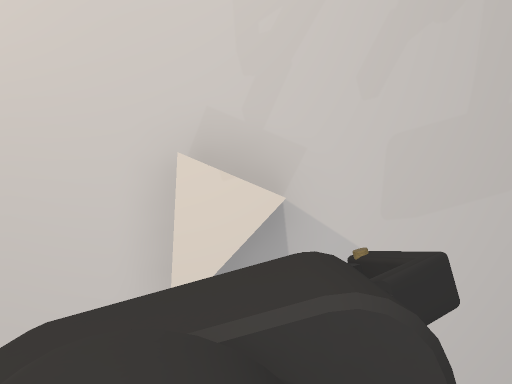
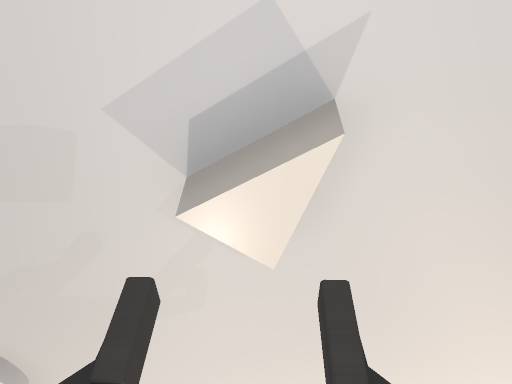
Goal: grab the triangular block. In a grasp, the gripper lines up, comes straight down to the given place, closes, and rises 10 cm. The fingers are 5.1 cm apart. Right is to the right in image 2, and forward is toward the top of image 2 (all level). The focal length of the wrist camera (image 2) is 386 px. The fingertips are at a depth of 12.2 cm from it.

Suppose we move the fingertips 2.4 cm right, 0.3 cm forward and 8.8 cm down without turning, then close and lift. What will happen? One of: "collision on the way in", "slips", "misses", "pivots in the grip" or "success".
success
